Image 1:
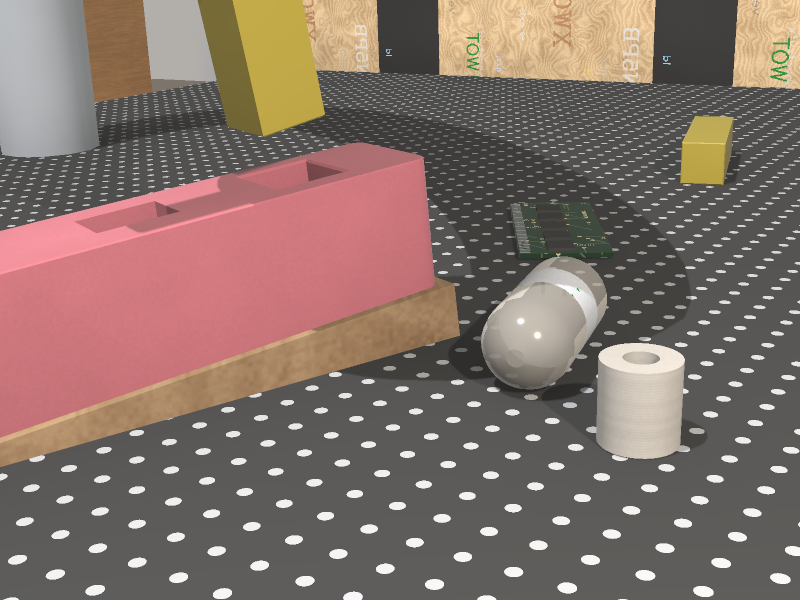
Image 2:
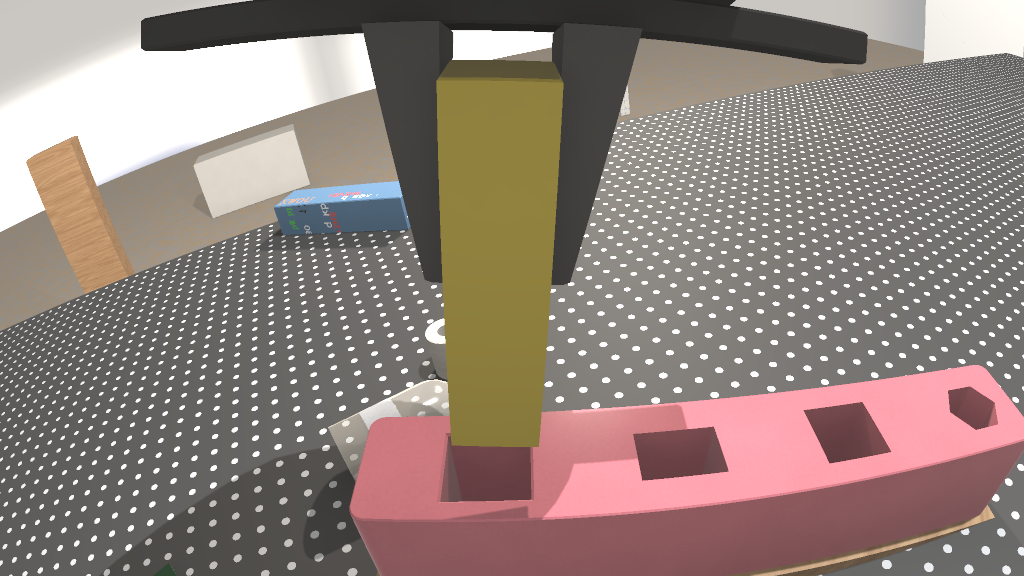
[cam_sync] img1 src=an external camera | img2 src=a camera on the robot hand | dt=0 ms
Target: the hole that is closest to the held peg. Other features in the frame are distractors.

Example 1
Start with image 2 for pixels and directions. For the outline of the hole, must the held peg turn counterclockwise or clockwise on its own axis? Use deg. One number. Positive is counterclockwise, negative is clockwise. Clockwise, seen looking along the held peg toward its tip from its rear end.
-1
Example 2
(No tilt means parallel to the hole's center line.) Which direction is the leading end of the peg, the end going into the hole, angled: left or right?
left
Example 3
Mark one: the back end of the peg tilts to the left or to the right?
right
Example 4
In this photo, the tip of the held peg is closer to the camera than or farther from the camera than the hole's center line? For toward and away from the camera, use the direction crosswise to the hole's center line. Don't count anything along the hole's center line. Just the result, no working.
farther
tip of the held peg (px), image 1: (276, 122)
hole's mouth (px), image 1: (292, 173)
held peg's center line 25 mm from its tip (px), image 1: (254, 24)
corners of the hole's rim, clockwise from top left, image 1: (239, 176), (305, 159), (346, 170), (277, 188)
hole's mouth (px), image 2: (487, 465)
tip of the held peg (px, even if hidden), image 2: (496, 417)
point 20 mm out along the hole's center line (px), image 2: (477, 405)
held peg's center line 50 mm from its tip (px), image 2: (498, 209)
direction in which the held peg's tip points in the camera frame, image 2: [-0.02, 0.85, 0.52]
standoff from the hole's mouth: 0.015 m
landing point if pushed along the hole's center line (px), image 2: (501, 459)
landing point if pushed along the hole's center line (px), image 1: (283, 177)
